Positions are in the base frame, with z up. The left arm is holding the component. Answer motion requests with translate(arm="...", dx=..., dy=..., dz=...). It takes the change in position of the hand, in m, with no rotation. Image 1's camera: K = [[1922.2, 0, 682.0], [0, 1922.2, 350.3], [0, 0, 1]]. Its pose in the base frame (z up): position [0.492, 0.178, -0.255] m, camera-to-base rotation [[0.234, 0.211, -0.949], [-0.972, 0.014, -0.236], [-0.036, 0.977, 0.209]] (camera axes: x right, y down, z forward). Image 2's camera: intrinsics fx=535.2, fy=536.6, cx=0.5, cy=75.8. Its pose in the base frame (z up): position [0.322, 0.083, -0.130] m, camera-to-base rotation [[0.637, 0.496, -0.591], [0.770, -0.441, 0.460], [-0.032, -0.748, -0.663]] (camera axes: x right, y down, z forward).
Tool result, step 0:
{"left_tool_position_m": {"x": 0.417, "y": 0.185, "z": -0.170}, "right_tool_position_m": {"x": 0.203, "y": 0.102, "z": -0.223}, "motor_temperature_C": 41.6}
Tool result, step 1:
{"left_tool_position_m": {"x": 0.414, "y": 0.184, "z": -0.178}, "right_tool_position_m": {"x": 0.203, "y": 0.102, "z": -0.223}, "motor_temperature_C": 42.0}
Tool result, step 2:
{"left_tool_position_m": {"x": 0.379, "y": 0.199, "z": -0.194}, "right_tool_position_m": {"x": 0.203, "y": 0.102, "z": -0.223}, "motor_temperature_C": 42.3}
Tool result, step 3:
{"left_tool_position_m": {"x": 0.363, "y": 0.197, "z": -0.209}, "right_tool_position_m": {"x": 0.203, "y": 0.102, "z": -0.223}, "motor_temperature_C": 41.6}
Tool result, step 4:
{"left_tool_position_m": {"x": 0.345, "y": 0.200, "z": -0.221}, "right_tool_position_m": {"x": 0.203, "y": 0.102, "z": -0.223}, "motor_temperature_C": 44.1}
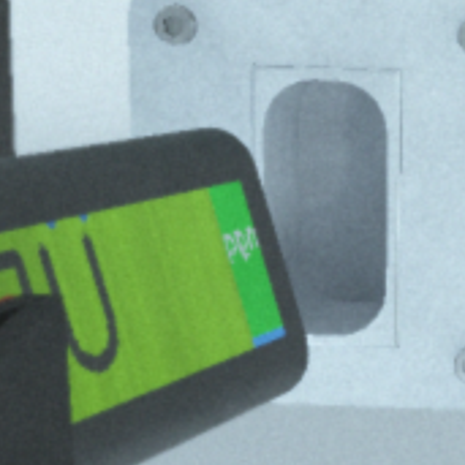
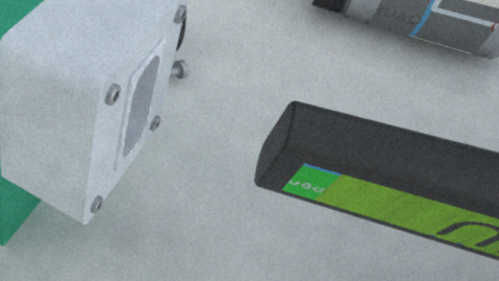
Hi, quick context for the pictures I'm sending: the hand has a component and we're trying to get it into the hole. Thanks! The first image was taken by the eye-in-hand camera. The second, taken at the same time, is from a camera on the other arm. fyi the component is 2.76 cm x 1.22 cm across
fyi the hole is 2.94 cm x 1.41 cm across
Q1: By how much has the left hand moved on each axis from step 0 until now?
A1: {"x": -0.072, "y": 0.015, "z": -0.051}
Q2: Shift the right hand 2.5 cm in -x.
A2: translate(arm="right", dx=-0.025, dy=0.000, dz=0.000)
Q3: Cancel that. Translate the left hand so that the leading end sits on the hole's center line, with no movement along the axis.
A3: translate(arm="left", dx=0.001, dy=-0.004, dz=-0.002)
